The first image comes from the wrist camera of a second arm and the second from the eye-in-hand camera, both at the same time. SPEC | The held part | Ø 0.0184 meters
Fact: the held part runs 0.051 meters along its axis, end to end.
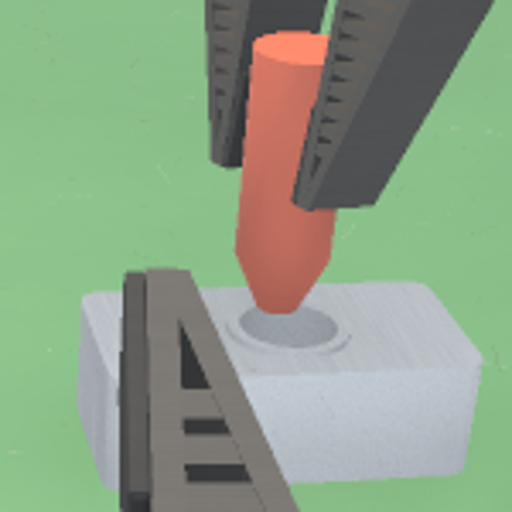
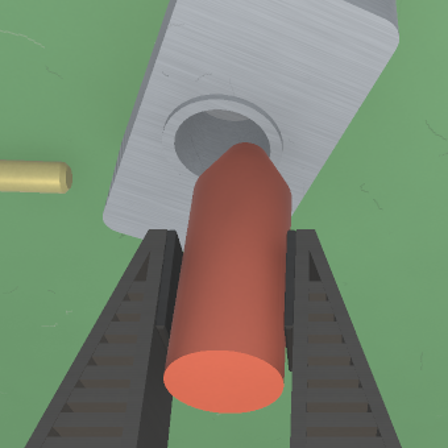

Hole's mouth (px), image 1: (288,324)
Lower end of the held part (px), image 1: (276,305)
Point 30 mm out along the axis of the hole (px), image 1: (304,179)
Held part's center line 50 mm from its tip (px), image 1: (303,56)
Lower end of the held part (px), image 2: (246,158)
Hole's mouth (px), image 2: (222,148)
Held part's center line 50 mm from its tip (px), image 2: (224,375)
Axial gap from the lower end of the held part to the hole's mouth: 2 mm
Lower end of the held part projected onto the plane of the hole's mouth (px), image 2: (247,152)
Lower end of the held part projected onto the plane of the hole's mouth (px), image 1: (275,314)
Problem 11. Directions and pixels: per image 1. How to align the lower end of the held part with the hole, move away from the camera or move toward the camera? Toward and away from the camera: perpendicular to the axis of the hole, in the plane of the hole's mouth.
Toward
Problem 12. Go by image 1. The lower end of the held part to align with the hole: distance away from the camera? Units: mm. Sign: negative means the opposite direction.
-4
